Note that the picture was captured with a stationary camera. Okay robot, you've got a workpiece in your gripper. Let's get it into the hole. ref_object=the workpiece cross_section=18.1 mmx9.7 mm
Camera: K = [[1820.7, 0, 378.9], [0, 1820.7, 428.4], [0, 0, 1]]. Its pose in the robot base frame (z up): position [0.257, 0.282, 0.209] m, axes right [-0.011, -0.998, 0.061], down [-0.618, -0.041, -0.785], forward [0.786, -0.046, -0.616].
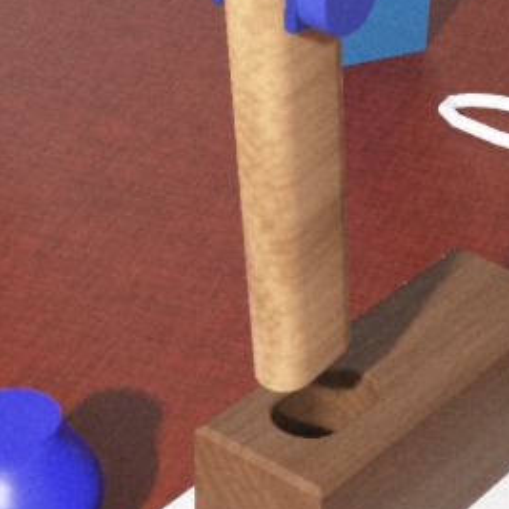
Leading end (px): (302, 354)
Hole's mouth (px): (325, 401)
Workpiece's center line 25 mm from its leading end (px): (296, 233)
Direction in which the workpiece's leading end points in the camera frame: [0.01, 0.69, 0.72]
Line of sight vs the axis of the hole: 53°
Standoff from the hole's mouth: 13 mm
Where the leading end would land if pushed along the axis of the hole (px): (299, 420)
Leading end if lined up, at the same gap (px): (328, 336)
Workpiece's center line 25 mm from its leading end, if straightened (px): (308, 219)
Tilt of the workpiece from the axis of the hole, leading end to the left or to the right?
Right
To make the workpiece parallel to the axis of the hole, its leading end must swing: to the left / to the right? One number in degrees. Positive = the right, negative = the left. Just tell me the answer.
-4
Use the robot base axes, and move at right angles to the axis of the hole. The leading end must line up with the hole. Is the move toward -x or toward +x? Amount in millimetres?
5 mm +x
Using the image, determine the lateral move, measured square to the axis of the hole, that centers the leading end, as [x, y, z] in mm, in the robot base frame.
[5.5, -4.0, 0.0]
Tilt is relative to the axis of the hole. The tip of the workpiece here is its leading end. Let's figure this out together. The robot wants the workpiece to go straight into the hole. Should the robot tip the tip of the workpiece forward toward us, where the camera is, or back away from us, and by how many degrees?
Forward toward us, 8 degrees.
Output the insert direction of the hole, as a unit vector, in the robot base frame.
[0.00, 0.00, -1.00]
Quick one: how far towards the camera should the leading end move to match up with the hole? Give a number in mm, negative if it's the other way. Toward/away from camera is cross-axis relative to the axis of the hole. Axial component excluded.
-6
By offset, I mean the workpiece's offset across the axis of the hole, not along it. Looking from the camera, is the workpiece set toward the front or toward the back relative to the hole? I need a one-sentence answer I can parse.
It is set toward the front.
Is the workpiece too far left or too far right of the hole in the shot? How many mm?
Left, 4 mm
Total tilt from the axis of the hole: 9°
